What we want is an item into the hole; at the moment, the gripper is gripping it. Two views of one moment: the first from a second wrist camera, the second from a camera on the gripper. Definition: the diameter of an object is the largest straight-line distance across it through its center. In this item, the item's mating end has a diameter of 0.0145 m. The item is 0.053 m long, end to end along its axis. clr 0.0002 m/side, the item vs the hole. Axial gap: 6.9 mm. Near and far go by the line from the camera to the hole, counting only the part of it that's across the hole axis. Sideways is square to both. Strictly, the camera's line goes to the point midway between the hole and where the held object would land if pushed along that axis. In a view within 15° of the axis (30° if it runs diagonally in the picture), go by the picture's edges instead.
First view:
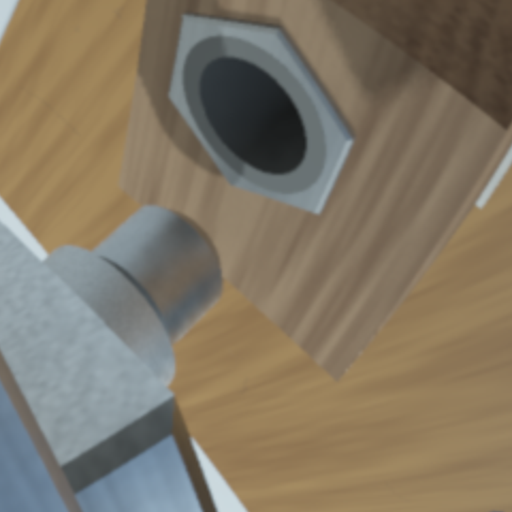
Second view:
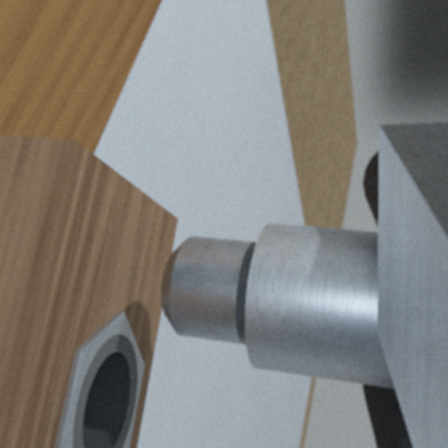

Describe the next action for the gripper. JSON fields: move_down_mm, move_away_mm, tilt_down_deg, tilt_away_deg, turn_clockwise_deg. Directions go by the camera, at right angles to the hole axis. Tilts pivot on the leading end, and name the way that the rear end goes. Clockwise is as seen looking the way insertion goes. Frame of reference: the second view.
{"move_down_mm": 18.1, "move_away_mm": -0.5, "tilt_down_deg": 0, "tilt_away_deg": 0, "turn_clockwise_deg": 0}
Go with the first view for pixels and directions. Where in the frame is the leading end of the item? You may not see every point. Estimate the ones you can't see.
(188, 245)
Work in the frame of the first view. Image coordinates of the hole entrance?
(252, 116)
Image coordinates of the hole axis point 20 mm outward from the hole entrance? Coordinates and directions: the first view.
(135, 226)
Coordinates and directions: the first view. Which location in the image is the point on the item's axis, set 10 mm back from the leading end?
(134, 296)
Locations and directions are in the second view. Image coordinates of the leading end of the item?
(174, 283)
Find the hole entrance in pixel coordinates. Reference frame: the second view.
(108, 405)
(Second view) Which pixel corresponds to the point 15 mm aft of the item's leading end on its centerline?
(271, 294)
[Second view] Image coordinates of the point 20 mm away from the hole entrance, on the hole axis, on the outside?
(241, 428)
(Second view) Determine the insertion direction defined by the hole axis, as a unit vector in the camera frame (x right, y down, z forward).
[-0.96, -0.04, 0.29]
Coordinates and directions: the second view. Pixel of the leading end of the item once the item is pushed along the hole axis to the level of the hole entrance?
(132, 278)
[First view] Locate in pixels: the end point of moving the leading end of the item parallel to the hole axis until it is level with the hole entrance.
(223, 211)
